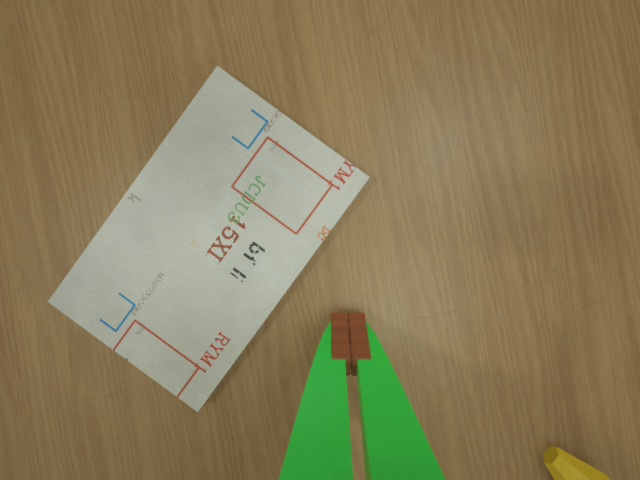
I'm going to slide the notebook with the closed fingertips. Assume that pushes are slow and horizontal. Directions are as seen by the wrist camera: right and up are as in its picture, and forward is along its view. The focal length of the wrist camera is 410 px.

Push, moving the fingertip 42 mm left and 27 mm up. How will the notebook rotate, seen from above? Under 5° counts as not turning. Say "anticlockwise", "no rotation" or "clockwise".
no rotation

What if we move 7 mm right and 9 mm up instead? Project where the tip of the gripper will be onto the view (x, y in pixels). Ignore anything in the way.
(362, 301)

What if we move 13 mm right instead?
(375, 320)

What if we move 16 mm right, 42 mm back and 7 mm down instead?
(398, 360)

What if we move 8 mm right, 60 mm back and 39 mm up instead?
(385, 236)

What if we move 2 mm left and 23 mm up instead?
(342, 272)
